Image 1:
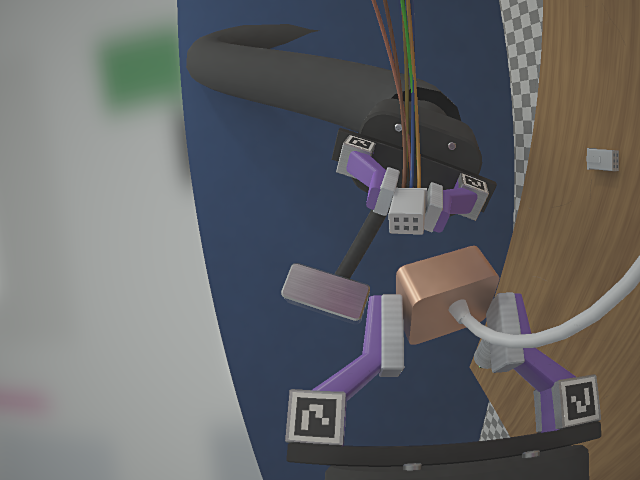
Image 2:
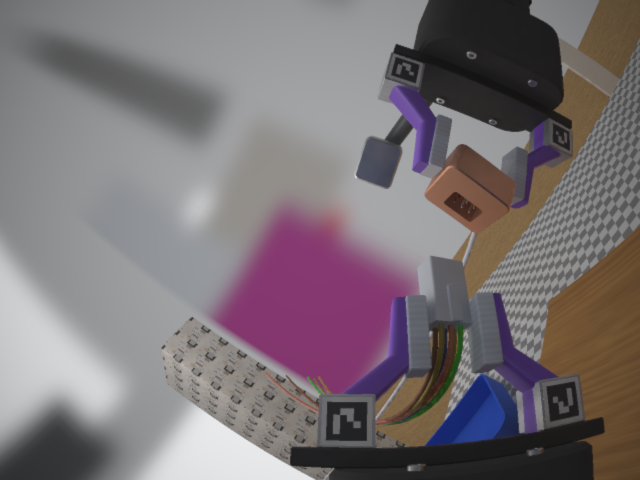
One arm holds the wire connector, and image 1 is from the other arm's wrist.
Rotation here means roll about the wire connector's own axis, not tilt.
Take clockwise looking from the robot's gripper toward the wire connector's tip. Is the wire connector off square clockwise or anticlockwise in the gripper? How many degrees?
clockwise, 20°
